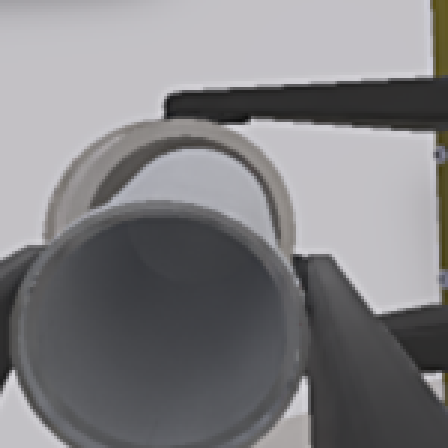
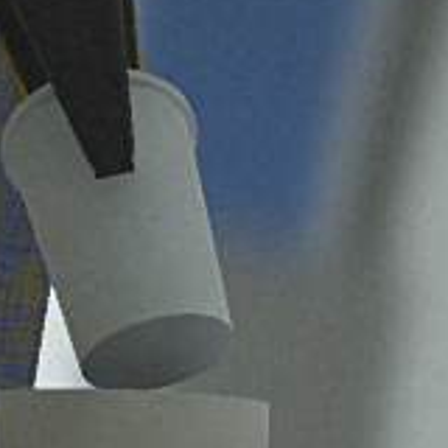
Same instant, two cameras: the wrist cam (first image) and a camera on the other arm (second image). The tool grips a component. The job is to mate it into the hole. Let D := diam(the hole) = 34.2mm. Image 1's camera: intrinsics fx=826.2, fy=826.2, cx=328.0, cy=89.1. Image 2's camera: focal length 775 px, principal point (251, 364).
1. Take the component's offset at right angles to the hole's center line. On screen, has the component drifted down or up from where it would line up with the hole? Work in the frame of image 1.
Up
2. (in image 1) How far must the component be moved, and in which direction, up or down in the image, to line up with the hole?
3.0 mm down
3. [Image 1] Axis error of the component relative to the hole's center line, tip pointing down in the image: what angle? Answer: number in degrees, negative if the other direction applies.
-17.7
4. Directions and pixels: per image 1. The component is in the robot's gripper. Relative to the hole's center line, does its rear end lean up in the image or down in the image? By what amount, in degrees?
Down, 17.7°
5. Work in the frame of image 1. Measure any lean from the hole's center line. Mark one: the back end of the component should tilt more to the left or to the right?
right
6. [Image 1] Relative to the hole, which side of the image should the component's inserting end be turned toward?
Left
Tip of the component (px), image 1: (195, 219)
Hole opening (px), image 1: (186, 236)
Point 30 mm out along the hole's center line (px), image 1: (237, 244)
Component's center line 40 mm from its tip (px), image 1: (163, 332)
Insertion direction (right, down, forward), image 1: [-0.39, 0.12, 0.91]
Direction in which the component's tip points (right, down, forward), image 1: [-0.06, -0.18, 0.98]
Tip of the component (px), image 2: (159, 355)
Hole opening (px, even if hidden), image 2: (136, 399)
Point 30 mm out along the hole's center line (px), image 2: (146, 206)
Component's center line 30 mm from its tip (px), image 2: (116, 200)
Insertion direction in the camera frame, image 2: [-0.04, 0.99, -0.11]
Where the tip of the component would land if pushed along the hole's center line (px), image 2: (156, 400)
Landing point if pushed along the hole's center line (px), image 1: (186, 218)
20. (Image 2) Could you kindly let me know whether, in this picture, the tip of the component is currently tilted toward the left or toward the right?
The tip is tilted toward the right.
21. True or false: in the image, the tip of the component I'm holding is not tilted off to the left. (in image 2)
True
